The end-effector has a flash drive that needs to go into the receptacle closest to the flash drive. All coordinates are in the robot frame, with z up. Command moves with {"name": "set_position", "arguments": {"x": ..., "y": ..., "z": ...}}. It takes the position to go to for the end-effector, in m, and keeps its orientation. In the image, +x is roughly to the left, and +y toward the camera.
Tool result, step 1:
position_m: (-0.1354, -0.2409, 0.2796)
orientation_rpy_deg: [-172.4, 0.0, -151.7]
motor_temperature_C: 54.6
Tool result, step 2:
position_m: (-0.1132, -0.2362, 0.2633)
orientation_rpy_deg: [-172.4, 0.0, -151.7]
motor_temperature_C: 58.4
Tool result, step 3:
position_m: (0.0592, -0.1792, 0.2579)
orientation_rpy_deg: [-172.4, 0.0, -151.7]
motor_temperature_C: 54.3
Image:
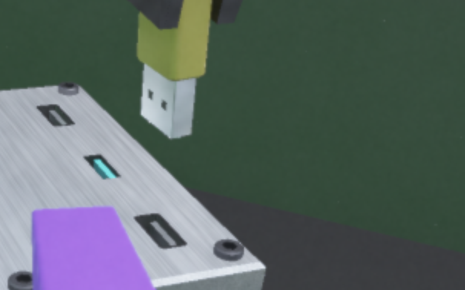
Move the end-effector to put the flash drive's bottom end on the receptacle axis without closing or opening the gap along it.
{"name": "set_position", "arguments": {"x": 0.0577, "y": -0.1764, "z": 0.2579}}
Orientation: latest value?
[-172.4, 0.0, -151.7]
